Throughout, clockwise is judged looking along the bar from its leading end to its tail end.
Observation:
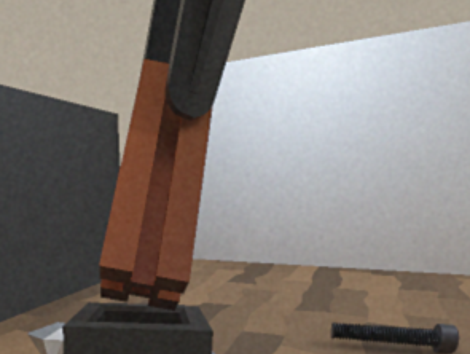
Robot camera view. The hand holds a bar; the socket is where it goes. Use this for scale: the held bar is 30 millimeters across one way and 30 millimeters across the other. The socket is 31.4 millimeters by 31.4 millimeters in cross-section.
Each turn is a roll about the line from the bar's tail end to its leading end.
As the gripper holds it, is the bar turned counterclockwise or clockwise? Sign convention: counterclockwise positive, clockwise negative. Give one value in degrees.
18.8
